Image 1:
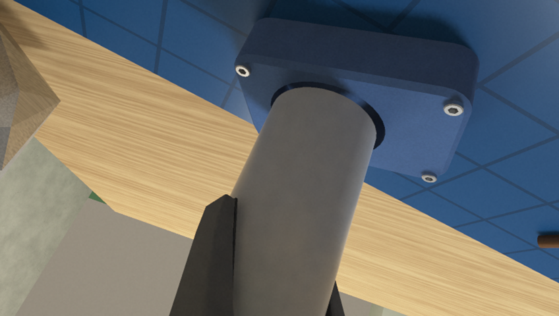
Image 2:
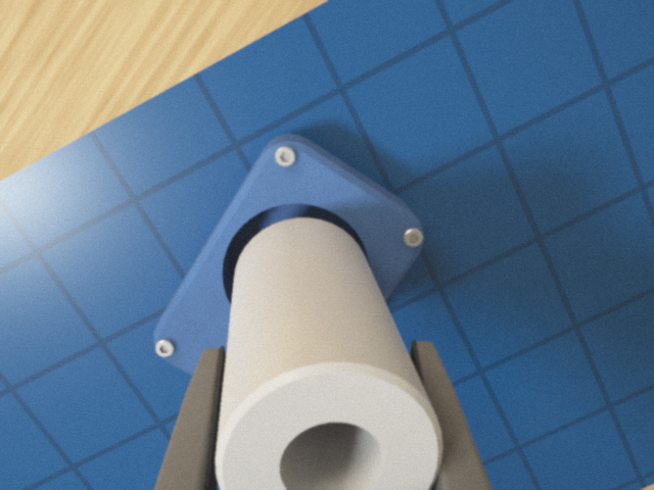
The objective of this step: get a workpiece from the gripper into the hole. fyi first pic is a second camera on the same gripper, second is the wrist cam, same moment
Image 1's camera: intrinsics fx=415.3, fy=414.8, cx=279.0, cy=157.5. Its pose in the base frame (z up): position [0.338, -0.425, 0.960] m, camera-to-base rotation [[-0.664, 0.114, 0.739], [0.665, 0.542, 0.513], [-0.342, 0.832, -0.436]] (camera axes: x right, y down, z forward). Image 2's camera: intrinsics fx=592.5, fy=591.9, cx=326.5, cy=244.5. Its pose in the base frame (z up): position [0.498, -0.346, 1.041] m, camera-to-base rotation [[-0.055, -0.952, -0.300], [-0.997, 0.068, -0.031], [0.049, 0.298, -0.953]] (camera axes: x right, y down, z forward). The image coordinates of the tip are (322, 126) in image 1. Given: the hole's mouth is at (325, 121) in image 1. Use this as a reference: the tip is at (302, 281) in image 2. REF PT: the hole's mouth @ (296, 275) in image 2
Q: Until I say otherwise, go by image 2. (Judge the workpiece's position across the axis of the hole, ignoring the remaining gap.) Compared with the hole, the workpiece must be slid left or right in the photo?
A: Left
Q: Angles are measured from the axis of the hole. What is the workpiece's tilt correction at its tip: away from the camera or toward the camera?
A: The tip needs 3° away from the camera.
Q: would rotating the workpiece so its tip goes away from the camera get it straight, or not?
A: yes
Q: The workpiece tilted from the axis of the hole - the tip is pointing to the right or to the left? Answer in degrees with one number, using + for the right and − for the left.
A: -3
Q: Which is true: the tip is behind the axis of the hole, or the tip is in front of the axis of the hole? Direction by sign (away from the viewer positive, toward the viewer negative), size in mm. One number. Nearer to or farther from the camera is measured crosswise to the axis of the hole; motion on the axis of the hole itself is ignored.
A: 0.7
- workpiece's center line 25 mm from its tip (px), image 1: (300, 183)
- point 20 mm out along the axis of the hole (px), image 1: (309, 167)
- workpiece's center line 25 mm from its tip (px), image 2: (308, 322)
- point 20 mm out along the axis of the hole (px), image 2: (296, 302)
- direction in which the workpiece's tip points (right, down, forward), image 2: [-0.10, -0.35, 0.93]
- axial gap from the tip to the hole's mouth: 3.3 mm
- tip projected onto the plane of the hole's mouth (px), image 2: (302, 277)
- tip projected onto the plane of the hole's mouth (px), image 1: (325, 119)
